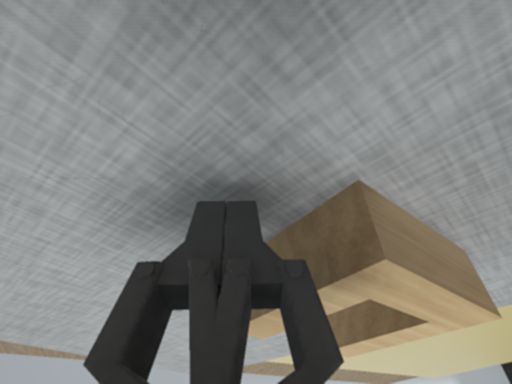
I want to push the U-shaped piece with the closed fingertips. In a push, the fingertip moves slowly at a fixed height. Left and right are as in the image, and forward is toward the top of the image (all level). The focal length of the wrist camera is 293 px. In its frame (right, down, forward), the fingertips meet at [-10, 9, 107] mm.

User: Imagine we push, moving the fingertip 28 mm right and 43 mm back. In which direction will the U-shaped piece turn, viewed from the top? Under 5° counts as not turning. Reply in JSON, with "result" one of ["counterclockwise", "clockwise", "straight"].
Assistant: {"result": "counterclockwise"}
